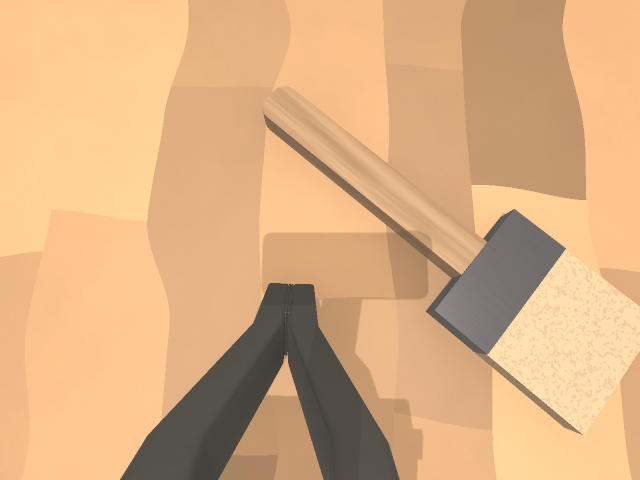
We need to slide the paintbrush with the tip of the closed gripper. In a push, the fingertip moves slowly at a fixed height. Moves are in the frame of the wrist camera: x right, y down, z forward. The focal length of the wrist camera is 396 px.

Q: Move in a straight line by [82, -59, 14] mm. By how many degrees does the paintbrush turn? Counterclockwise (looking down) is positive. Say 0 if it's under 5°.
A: -39
